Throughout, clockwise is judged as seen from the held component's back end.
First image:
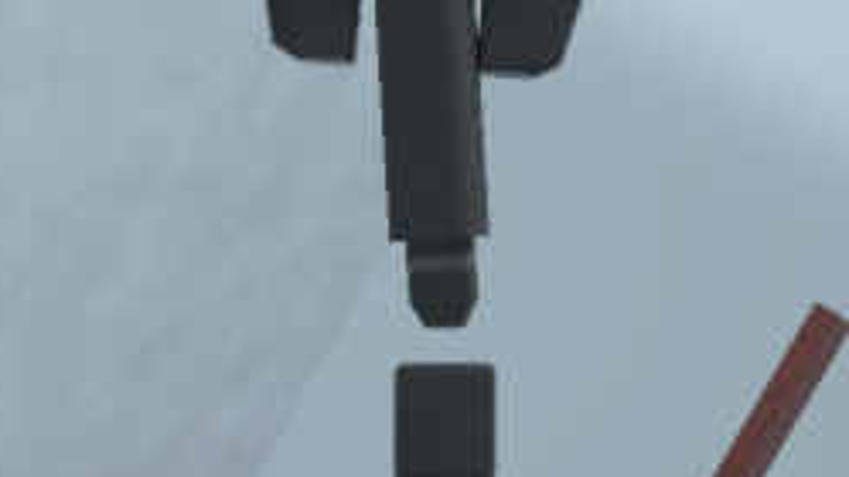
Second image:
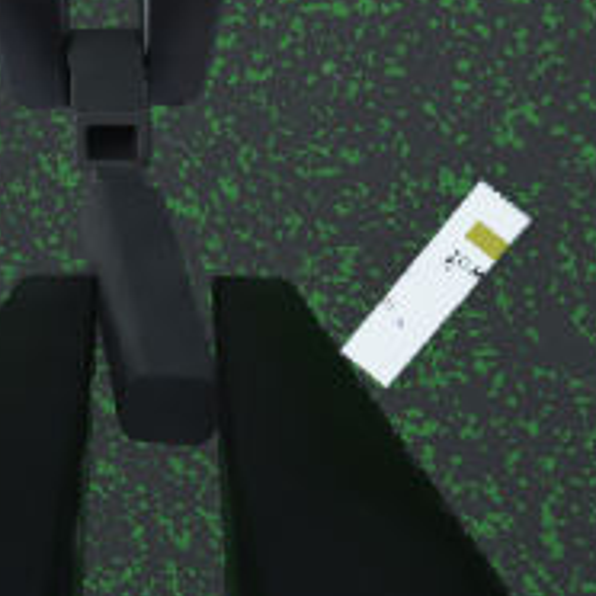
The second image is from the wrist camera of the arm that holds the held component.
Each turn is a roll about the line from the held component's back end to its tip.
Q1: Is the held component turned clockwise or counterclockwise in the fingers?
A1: clockwise
